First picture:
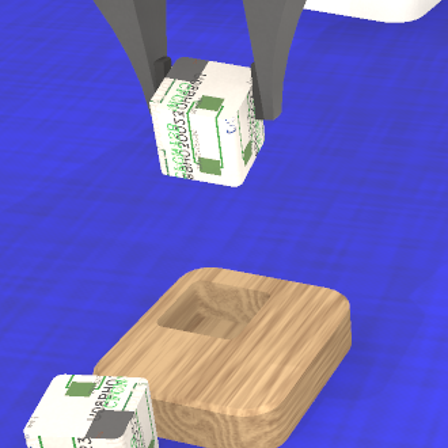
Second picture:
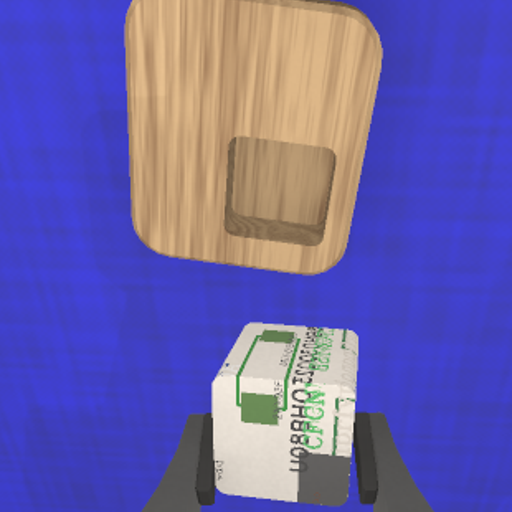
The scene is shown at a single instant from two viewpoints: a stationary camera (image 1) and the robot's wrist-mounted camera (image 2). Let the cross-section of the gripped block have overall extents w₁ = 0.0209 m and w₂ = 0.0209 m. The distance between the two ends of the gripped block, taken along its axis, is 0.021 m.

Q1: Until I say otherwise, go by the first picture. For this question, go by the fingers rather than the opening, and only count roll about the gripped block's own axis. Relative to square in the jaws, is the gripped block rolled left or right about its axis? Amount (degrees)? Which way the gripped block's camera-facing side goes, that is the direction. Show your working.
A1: Across its leading end, its midline runs from (174, 147) to (253, 161)
Square in the fingers, that would run from (173, 148) to (254, 160)
So it's rolled about 2° left
Answer: left, 2 deg

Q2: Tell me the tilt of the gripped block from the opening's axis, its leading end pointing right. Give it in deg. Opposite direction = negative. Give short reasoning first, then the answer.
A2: Leading end at (214, 154)
20 mm back along its center line: (205, 91)
If it were straight, that would be at (205, 81)
The difference has a component of 1.3 px left
At about 4.23 px/mm, that's 1.3 / 4.23 = 0.3 mm
Its back end leans asin(0.3 / 20) = 1° that way, so its leading end points right
Answer: 1

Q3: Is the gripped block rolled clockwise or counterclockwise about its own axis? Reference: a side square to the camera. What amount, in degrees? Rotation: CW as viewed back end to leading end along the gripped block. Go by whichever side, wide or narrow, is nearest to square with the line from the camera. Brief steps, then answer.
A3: Across its leading end, its midline runs from (174, 147) to (253, 161)
Square to the camera, that would run from (171, 159) to (255, 149)
So it's rolled about 25° clockwise
Answer: clockwise, 25 deg

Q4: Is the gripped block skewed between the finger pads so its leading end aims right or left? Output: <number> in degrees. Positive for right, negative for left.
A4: -8

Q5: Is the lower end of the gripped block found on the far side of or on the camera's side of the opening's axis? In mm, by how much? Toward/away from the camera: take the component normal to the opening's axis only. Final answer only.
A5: far side, 24.3 mm

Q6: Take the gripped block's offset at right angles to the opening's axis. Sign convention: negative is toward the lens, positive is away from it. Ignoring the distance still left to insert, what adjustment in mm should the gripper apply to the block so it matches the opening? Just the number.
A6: -24.3

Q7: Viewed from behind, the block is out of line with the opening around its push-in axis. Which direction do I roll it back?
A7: Clockwise

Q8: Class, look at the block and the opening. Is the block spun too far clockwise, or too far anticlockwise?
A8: anticlockwise

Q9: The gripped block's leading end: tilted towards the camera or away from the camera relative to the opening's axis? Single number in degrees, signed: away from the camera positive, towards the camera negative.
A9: 13

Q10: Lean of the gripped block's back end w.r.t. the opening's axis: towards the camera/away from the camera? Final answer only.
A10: towards
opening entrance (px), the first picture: (214, 308)
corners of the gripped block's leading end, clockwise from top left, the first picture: (189, 122), (267, 135), (240, 188), (158, 173)
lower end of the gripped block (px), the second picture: (298, 378)
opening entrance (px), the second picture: (278, 194)
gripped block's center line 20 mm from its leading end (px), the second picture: (282, 438)
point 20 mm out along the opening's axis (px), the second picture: (269, 234)
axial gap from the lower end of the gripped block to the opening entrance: 30.5 mm
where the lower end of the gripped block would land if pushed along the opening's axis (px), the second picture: (304, 294)
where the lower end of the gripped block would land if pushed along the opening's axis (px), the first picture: (226, 256)
